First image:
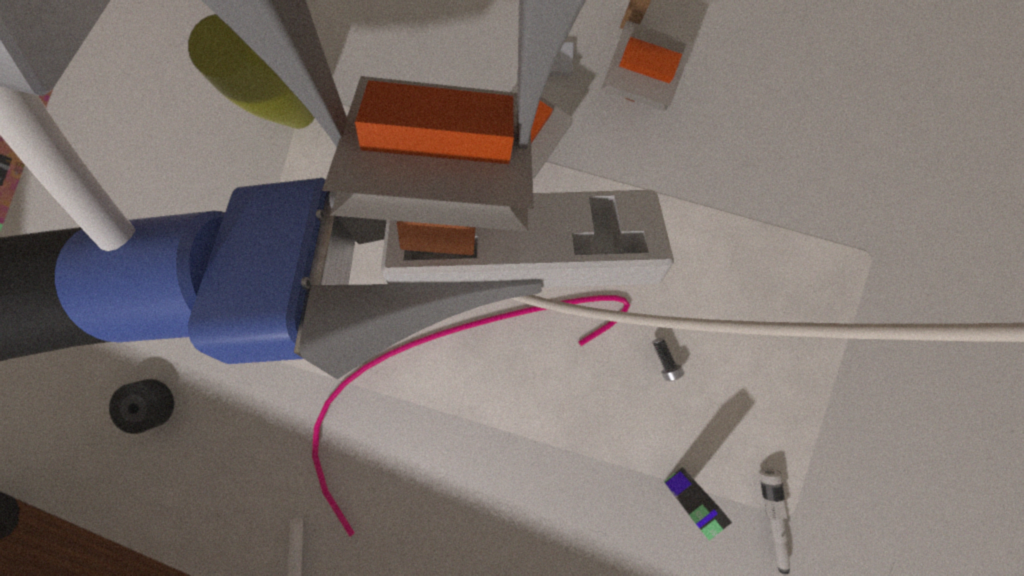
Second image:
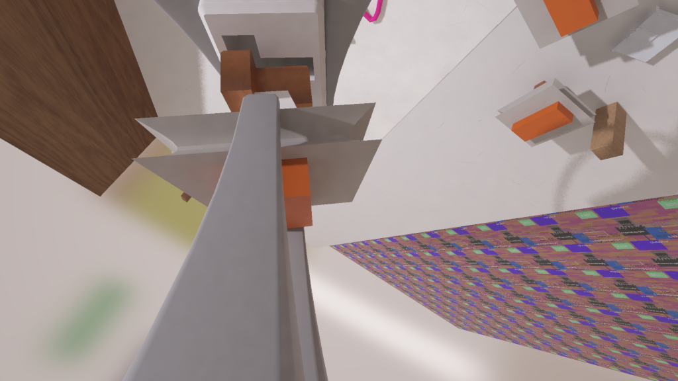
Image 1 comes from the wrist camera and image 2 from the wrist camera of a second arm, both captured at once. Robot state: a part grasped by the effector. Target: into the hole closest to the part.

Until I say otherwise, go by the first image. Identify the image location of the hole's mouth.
x=441, y=229
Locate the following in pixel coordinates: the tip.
x=440, y=226
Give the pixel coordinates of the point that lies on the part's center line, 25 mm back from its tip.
x=439, y=178
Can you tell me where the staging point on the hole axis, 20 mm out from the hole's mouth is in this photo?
x=434, y=195
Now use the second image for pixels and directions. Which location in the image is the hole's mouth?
x=274, y=70
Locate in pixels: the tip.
x=271, y=75
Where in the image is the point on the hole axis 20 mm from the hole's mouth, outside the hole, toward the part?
x=271, y=114
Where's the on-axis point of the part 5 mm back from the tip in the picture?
x=271, y=87
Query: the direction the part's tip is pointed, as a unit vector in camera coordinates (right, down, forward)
[-0.11, -0.96, 0.27]
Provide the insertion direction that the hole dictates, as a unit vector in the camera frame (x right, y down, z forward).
[-0.02, -0.92, 0.39]
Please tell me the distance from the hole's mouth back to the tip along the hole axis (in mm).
3.0
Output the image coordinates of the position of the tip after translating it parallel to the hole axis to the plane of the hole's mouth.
x=271, y=69
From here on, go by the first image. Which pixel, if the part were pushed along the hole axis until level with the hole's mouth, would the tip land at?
x=441, y=231
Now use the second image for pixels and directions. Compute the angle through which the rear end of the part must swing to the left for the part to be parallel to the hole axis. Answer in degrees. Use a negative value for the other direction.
+7
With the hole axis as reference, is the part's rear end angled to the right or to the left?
right
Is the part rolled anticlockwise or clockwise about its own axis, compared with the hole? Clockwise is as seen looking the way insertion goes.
clockwise
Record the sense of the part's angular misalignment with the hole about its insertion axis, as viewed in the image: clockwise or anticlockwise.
clockwise
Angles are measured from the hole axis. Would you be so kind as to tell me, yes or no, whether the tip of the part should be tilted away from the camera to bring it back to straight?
Yes
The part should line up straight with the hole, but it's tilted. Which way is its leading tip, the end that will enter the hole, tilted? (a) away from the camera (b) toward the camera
b
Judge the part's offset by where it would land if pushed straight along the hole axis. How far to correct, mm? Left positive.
-1.1 mm
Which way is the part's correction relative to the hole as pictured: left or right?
Right
